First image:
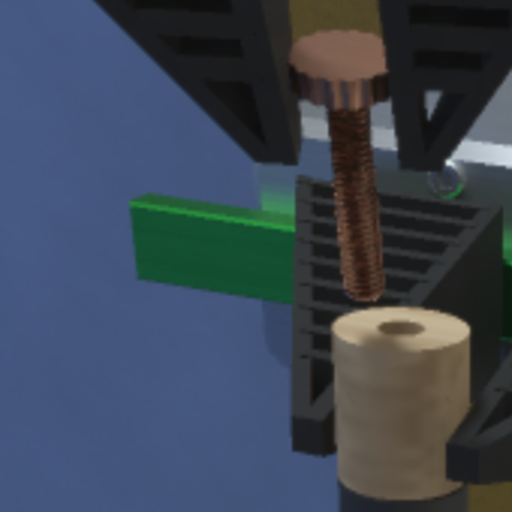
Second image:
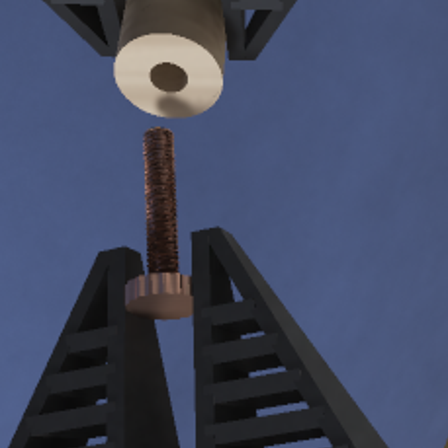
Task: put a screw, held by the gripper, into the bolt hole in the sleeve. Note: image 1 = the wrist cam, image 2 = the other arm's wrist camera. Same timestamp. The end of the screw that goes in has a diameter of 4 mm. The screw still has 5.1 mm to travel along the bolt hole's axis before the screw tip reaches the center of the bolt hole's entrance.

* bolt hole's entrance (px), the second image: (168, 77)
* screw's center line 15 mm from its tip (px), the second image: (162, 237)
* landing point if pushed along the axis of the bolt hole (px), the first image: (365, 340)
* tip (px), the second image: (158, 134)
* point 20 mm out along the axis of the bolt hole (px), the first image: (398, 129)
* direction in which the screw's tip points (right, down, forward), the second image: [-0.11, -0.94, 0.32]
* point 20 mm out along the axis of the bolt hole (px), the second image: (154, 187)
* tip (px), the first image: (364, 290)

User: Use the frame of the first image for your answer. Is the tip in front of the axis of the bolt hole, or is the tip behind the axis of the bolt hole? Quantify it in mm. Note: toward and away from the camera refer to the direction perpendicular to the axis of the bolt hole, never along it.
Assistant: 4.0 mm in front

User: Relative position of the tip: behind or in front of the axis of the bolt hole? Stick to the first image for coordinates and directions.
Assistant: in front
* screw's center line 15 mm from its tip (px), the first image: (351, 153)

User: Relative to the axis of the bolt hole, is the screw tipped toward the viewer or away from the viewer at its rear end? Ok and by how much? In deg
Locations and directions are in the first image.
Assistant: 17° toward

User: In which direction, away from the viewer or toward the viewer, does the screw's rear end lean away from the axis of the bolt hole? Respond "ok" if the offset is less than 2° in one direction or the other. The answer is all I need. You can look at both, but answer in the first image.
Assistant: toward
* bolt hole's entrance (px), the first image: (401, 328)
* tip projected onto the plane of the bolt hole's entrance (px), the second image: (162, 108)

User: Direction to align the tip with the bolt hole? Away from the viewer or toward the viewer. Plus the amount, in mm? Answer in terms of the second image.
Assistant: 5.4 mm toward

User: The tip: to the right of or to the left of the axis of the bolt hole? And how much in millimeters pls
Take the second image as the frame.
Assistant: 0.3 mm left

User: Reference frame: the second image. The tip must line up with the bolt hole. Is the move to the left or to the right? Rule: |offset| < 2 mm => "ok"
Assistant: ok
